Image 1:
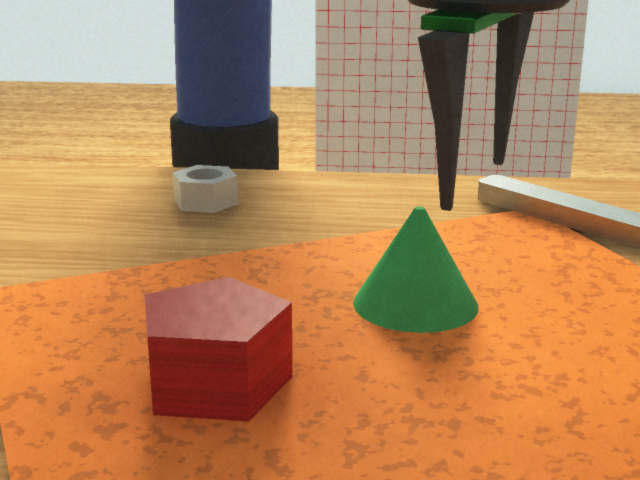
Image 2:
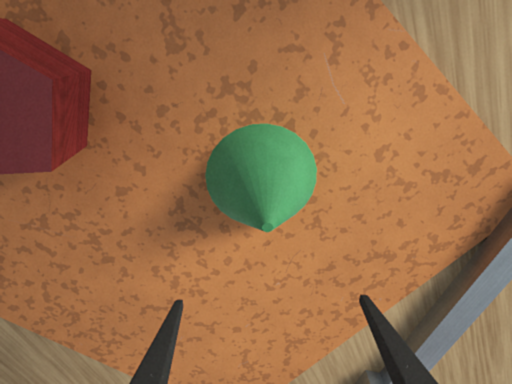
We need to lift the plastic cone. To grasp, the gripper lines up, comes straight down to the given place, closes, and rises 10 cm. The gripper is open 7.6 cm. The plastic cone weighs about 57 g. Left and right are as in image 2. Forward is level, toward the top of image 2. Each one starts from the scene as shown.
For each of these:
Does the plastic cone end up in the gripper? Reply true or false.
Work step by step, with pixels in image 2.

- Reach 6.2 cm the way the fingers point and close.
Open fingertips: [200, 225] and [326, 222]
Their height above the table: 0.7 cm
Way in: clear.
The fingers overlap it by 0.7 cm from their tips.
They meet a corner or a slope.
That's too steep for friction to hold.
Answer: false

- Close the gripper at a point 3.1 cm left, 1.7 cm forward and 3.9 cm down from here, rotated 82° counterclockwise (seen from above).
Open fingertips: [201, 277] and [212, 150]
Their height above the table: 2.9 cm
Way in: clear.
Between the pads: nothing. They close 1.0 cm to the side of it.
Answer: false
